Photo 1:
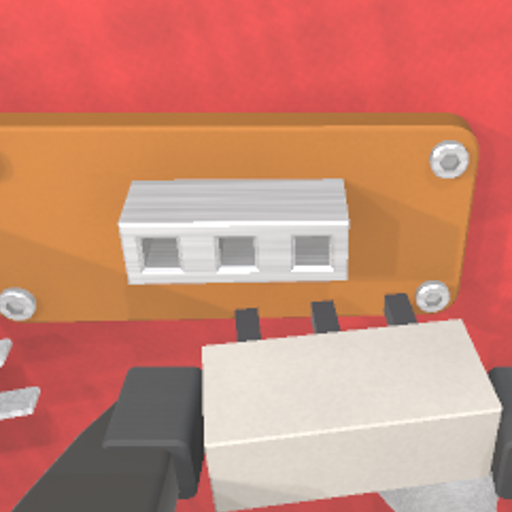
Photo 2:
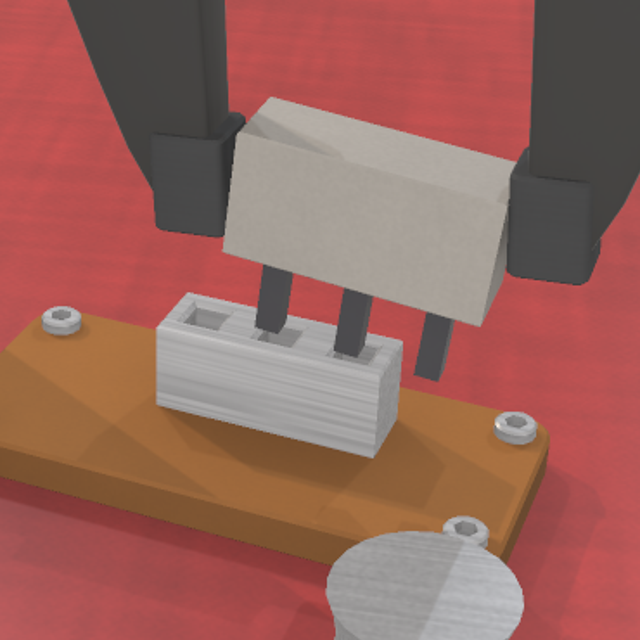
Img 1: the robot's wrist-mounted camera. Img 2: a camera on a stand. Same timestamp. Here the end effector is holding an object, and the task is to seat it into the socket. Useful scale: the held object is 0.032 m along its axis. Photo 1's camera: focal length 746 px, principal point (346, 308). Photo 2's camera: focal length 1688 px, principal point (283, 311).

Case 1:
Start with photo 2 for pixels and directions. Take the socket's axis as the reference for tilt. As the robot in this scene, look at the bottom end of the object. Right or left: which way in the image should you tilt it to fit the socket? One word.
right
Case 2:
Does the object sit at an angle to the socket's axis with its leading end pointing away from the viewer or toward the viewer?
away
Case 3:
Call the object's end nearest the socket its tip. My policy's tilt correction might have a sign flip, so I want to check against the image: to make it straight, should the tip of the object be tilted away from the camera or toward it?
The tip should be tilted toward the camera.
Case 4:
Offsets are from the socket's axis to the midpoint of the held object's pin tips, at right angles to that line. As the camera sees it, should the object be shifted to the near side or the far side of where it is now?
the far side
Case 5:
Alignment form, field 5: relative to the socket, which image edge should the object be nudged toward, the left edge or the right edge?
Left edge
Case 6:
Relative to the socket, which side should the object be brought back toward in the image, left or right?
Left
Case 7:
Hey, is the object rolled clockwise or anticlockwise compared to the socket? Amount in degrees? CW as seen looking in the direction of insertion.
anticlockwise, 1.6°
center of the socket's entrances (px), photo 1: (236, 254)
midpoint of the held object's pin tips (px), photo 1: (322, 310)
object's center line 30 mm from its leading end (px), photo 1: (354, 450)
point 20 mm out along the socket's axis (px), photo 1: (230, 334)
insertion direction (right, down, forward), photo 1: [-0.07, -0.60, 0.79]
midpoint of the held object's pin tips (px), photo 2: (348, 348)
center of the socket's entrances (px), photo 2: (279, 332)
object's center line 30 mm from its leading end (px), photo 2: (381, 163)
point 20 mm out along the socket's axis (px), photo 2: (284, 214)
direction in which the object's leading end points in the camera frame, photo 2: [-0.12, 0.83, 0.54]
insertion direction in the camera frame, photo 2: [-0.04, 0.86, 0.51]
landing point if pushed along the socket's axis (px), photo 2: (347, 377)
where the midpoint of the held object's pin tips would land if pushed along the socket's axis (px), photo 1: (320, 292)
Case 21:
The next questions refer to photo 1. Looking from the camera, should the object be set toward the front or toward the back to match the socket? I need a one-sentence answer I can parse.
It should be set toward the front.
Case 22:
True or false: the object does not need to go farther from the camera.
True
